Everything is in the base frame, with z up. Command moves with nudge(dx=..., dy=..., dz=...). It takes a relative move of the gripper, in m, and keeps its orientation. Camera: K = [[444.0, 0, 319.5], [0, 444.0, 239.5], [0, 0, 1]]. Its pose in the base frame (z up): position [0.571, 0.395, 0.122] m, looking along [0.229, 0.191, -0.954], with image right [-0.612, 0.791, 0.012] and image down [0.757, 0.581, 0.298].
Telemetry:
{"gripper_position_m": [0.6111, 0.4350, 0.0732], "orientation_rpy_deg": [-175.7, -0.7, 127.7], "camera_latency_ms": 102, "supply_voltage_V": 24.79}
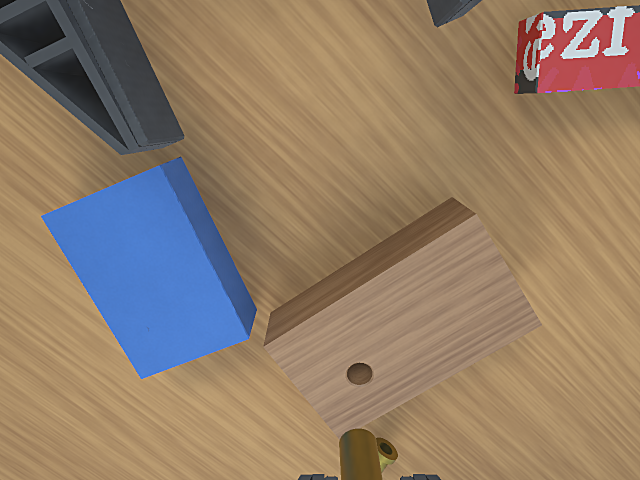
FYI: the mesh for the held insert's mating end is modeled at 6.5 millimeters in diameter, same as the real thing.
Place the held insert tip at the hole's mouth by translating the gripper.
nudge(dx=0.0074, dy=0.0114, dz=-0.0389)

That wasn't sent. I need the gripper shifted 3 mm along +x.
nudge(dx=0.0030, dy=0.0000, dz=0.0000)
